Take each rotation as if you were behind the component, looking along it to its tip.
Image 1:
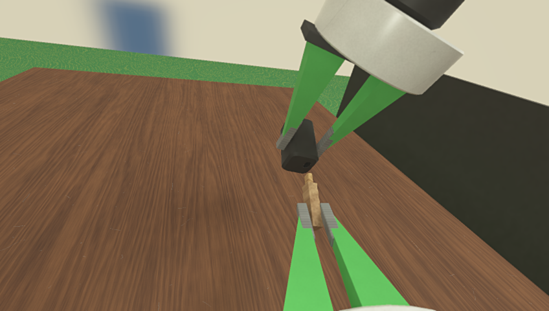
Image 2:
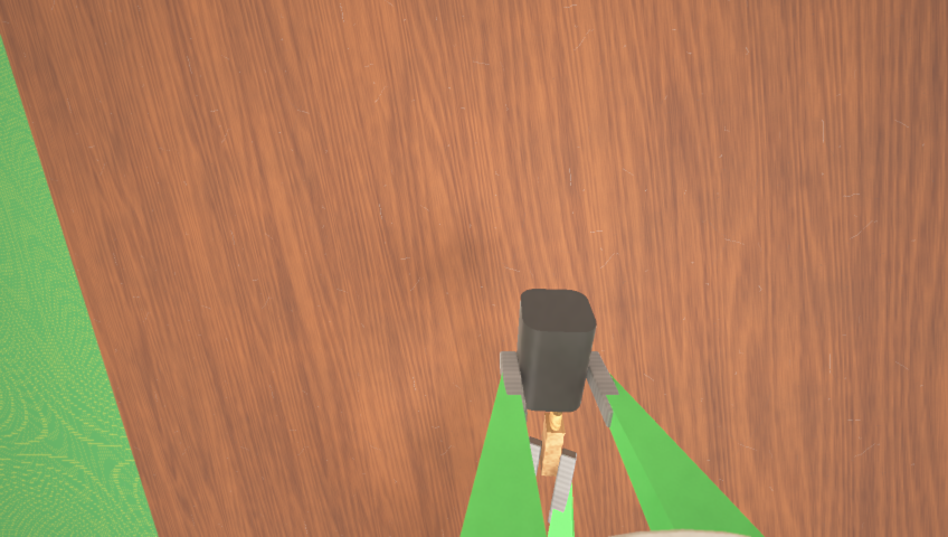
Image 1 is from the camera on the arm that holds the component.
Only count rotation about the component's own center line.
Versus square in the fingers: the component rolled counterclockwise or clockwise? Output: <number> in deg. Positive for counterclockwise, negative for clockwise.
-19.0
